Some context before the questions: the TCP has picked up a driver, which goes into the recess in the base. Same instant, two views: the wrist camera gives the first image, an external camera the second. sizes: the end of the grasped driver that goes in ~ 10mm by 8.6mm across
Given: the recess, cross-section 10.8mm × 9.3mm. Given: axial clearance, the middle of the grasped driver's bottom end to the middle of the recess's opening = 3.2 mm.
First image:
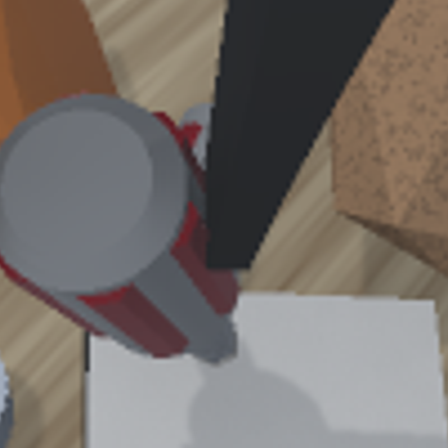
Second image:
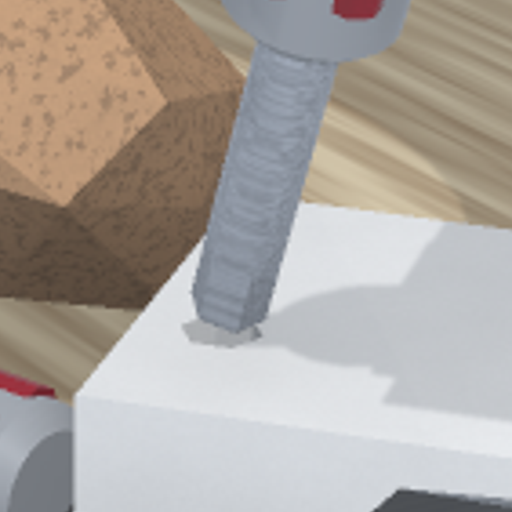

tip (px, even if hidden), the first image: [213, 339]
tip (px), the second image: [227, 309]
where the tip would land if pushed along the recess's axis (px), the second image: [226, 332]
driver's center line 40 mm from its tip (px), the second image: [294, 61]
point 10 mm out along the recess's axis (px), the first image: [219, 320]
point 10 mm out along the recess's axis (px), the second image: [224, 257]
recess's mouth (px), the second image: [221, 330]
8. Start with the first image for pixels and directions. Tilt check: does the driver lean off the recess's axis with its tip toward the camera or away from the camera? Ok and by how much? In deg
away, 18 degrees
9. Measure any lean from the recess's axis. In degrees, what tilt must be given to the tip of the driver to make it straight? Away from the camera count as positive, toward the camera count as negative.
-18°
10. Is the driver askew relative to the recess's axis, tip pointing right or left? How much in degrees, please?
right, 10 degrees
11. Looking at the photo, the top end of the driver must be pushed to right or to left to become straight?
right
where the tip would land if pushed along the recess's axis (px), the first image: [211, 346]
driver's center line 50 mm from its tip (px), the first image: [163, 281]
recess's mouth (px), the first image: [213, 343]
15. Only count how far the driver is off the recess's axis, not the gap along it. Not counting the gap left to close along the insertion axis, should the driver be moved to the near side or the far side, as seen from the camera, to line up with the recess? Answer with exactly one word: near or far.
far
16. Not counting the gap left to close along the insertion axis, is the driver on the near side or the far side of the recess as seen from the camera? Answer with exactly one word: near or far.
near
